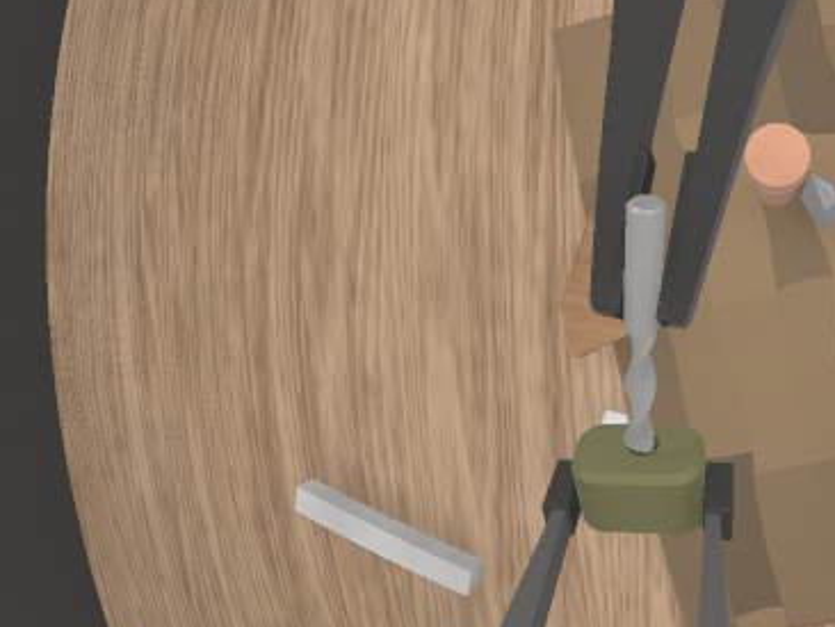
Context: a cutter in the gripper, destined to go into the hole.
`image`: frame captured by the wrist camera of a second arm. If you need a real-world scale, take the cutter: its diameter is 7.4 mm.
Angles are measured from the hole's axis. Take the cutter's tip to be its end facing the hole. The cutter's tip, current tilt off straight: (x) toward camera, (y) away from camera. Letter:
y
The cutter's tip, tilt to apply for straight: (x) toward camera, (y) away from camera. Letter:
x
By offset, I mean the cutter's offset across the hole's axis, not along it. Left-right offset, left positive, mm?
1.3 mm
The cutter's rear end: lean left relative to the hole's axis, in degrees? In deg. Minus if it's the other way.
-6
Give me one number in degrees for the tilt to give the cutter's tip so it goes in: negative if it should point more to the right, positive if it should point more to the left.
-6°
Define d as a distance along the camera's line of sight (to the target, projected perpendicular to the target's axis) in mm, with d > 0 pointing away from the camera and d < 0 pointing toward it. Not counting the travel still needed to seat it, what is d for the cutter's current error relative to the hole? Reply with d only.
-5.3
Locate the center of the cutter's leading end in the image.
(638, 445)
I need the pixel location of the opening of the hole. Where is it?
(643, 444)
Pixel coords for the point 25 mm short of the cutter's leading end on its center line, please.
(639, 369)
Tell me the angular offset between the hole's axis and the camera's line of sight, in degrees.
47
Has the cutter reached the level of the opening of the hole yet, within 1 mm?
no
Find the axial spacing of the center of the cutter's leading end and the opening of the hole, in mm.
4.6
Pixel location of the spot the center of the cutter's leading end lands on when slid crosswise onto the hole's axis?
(641, 430)
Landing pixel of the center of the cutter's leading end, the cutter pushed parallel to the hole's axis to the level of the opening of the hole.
(640, 459)
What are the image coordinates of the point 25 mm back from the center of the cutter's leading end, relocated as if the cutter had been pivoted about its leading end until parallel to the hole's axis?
(627, 363)
